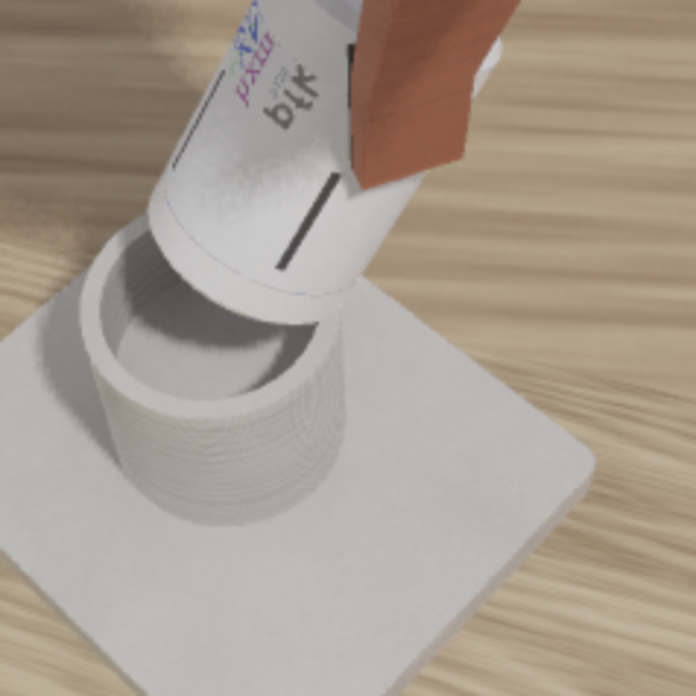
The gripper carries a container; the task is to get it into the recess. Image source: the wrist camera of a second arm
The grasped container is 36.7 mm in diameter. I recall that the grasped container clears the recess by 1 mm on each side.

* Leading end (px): [243, 254]
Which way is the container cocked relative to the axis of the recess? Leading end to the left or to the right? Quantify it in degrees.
Left, 31°
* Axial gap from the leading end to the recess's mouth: 10.8 mm
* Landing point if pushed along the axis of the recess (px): [248, 288]
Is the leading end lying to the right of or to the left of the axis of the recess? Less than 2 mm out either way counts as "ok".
Right
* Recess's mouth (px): [209, 302]
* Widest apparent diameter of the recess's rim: 222 px
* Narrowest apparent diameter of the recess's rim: 188 px
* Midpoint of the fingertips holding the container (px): [355, 60]
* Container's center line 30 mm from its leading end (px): [323, 117]
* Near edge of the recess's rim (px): [223, 399]
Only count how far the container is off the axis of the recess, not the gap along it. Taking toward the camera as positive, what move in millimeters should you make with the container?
1.6 mm
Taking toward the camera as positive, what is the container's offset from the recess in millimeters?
-1.6 mm
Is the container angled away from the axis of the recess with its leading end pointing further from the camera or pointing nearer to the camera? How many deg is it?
Nearer, 16°
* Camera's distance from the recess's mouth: 28.2 cm
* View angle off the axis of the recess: 32°
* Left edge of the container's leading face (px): [154, 228]
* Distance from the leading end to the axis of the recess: 7.1 mm
